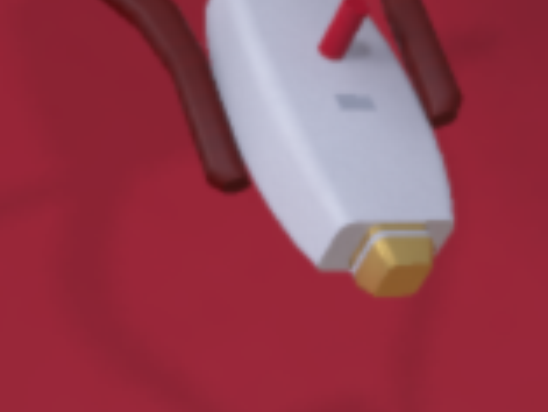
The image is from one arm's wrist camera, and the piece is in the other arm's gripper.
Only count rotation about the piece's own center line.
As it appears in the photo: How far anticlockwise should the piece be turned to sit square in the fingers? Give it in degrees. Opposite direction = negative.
31

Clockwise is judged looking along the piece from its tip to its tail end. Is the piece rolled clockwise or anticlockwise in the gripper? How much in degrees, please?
31 degrees clockwise
